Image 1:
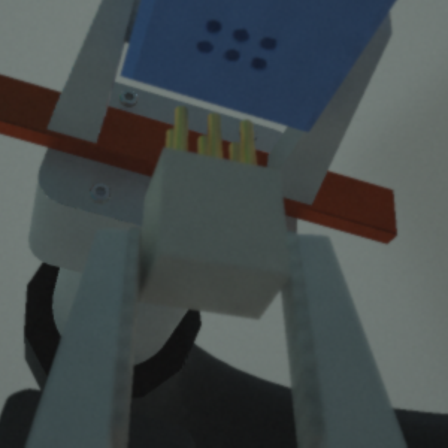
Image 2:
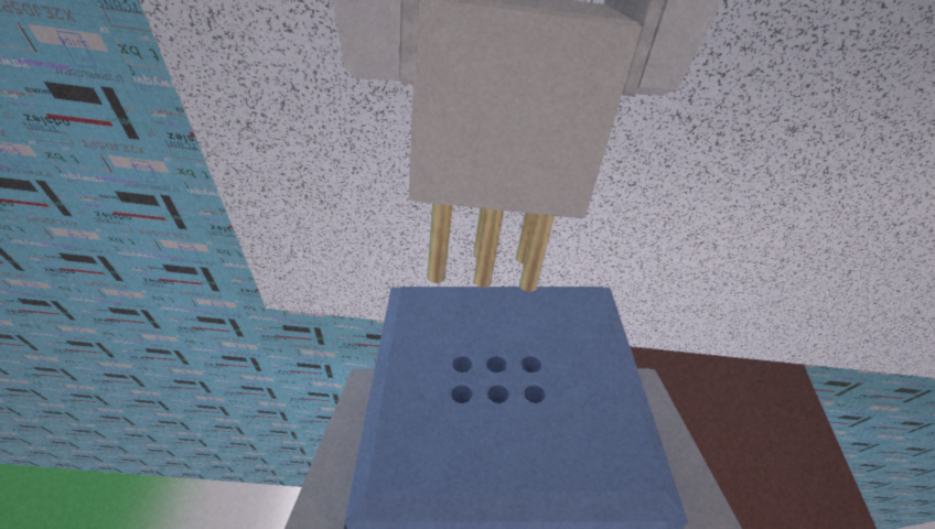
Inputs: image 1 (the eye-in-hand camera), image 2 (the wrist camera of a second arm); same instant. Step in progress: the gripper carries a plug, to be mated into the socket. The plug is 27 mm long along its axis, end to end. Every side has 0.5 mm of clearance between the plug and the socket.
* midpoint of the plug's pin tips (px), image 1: (209, 128)
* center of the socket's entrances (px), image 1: (236, 46)
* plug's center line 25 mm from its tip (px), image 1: (211, 274)
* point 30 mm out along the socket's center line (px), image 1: (217, 184)
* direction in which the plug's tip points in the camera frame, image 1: [0.01, -0.67, 0.74]
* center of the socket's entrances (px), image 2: (497, 377)
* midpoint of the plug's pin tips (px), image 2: (482, 268)
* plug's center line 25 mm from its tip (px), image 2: (520, 26)
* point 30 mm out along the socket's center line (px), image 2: (507, 198)
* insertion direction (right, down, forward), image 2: [0.00, 0.76, 0.65]
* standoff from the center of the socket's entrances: 21 mm
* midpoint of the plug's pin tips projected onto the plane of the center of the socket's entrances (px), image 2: (480, 376)
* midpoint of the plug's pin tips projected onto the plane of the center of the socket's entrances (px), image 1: (223, 41)

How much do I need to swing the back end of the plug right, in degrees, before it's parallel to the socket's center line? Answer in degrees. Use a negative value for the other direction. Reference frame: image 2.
-6

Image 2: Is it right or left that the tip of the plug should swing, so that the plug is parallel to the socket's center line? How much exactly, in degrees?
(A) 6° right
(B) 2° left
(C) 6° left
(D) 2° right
A

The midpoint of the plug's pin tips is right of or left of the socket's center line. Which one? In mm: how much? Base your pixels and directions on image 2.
left, 2 mm

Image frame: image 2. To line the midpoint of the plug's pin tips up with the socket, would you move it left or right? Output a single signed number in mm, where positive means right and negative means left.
+2

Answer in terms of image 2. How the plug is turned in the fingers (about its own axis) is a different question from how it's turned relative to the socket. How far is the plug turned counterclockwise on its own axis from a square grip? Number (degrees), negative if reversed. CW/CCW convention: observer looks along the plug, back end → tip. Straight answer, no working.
-14

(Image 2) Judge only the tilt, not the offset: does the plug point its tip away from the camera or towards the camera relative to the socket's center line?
towards

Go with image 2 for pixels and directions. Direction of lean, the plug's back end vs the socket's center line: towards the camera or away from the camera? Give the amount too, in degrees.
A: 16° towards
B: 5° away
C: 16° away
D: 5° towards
B

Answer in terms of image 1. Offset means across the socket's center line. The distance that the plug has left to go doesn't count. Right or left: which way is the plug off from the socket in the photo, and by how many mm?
Left, 2 mm
